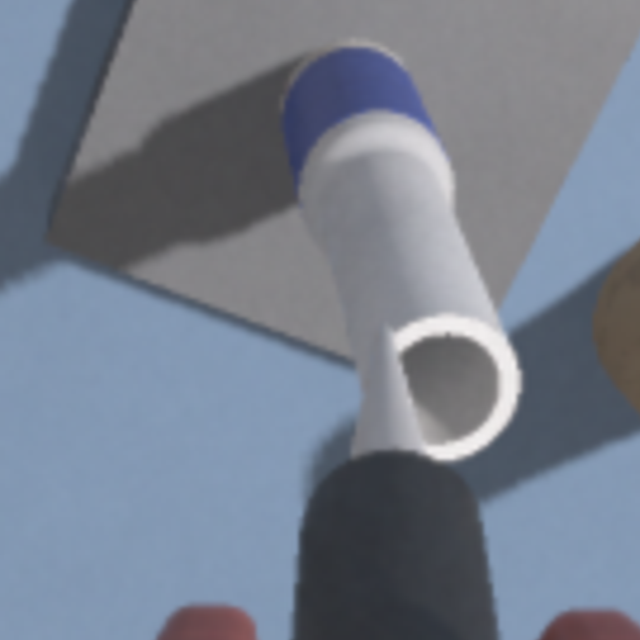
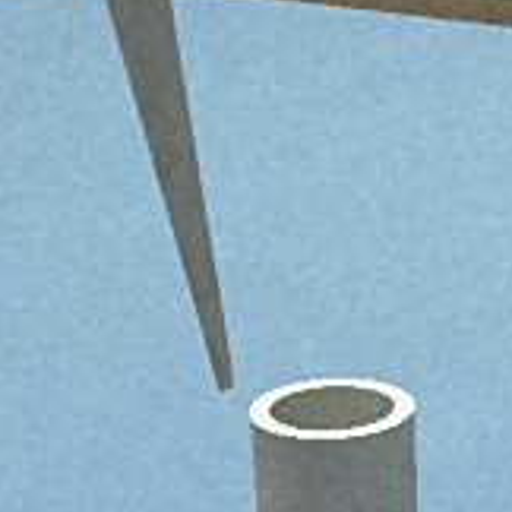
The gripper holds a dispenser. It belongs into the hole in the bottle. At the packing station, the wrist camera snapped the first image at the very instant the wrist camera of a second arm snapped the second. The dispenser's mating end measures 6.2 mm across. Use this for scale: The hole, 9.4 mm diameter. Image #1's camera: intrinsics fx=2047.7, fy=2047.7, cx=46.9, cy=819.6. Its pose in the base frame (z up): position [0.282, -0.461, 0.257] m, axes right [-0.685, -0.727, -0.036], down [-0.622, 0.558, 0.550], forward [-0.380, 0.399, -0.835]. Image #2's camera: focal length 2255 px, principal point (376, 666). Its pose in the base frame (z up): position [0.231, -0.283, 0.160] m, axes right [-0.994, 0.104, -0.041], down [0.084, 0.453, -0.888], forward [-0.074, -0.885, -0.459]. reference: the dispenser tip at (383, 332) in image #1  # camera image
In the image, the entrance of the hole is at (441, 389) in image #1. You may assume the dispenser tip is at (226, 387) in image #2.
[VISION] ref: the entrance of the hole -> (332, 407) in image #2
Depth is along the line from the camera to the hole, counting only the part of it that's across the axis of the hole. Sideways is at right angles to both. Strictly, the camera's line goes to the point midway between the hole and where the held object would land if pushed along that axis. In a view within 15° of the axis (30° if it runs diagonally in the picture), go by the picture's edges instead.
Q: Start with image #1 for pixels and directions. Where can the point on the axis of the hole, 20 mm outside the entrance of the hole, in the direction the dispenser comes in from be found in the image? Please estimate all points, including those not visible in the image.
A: (476, 495)

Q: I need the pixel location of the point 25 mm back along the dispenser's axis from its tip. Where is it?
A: (387, 427)

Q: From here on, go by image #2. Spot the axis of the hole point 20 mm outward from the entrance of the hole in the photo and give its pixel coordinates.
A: (317, 136)

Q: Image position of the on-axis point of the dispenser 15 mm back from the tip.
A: (181, 188)

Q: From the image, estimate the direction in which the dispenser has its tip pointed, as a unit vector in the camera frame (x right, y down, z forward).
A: [0.18, 0.86, 0.47]

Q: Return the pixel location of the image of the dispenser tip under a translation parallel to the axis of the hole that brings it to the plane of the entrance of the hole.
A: (229, 416)

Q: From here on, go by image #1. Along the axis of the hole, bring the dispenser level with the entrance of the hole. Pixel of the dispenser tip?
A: (381, 322)

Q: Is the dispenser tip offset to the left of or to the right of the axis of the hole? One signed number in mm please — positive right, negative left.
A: -2.9

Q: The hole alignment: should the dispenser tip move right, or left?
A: Right

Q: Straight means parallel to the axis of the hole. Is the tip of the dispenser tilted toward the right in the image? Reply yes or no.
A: yes

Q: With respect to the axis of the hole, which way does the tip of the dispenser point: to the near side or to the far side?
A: Far side

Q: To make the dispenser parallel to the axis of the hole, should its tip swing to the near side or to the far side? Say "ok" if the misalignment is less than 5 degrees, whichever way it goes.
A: Near side

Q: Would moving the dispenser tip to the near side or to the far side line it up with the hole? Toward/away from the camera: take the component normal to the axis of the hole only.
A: Far side

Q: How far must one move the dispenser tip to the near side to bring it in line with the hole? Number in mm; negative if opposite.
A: -7.0

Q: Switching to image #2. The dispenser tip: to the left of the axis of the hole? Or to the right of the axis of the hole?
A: Left

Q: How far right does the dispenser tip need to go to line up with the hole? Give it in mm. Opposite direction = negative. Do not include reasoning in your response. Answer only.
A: +7.6
